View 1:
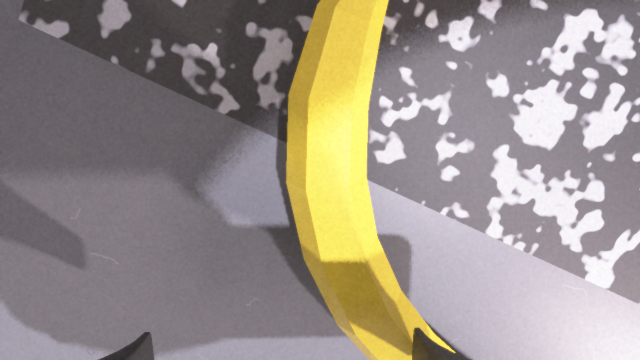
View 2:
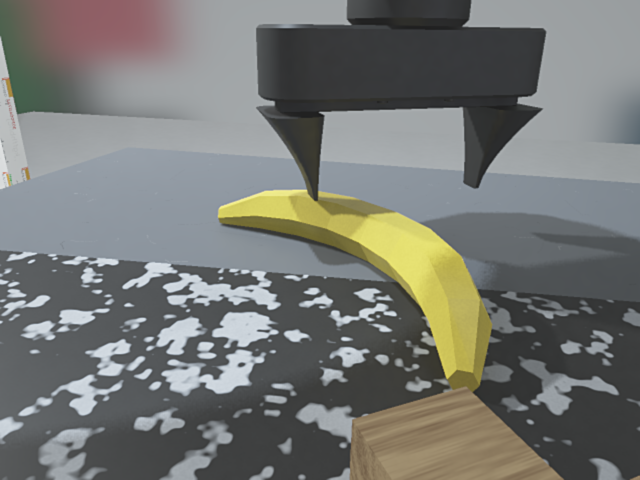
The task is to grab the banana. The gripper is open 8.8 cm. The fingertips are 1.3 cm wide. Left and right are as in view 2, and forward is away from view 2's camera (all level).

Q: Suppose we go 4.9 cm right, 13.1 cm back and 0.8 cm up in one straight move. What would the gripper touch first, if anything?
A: Nothing
